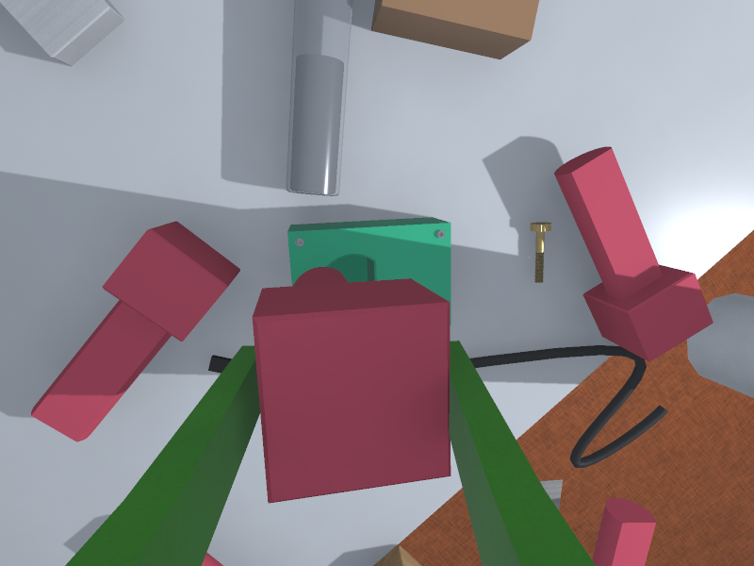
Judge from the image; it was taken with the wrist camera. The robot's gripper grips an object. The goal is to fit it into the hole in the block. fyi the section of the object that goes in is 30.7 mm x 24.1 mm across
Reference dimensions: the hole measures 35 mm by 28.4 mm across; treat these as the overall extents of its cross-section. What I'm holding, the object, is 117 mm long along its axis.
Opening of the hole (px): (354, 289)
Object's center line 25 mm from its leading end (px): (327, 310)
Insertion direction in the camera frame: [-0.14, -0.22, 0.97]
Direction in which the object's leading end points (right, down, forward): [-0.19, -0.17, 0.97]
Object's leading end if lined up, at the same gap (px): (356, 296)
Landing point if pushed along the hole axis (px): (322, 291)

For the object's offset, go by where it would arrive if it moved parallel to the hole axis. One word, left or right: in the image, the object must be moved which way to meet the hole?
right

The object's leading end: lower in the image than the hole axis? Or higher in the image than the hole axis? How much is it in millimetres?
0 mm

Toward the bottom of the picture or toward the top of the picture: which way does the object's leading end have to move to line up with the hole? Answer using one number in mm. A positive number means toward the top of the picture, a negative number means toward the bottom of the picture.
0

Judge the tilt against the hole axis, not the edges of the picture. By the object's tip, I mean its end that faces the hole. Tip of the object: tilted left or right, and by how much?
Left by 3°

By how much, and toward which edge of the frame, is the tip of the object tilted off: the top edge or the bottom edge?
3° toward the bottom edge

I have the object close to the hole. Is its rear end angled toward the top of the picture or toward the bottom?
Top
